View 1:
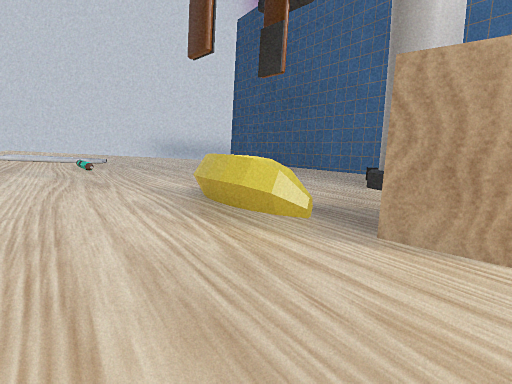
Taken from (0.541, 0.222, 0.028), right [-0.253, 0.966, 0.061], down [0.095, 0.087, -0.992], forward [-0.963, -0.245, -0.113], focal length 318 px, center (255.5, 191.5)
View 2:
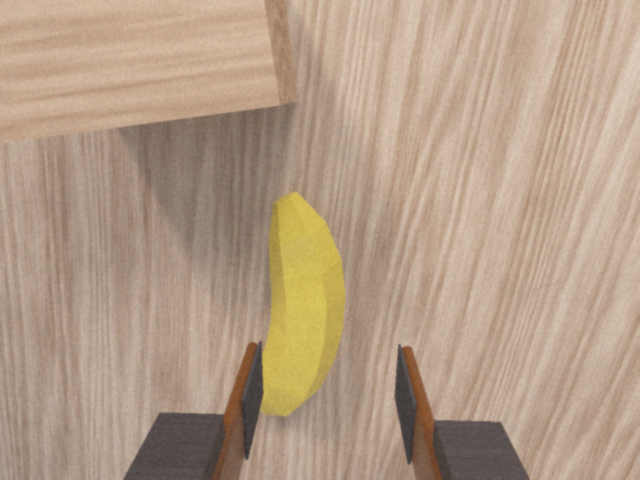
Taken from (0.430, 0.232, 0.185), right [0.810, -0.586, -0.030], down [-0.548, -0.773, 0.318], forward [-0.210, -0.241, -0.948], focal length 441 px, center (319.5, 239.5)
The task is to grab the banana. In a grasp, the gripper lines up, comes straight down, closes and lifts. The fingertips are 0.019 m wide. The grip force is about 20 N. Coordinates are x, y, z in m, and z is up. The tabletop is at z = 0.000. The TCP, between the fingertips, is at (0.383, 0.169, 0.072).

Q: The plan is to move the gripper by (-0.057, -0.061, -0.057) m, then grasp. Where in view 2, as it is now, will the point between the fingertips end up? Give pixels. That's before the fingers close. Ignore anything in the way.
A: (307, 444)

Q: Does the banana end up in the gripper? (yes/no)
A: no
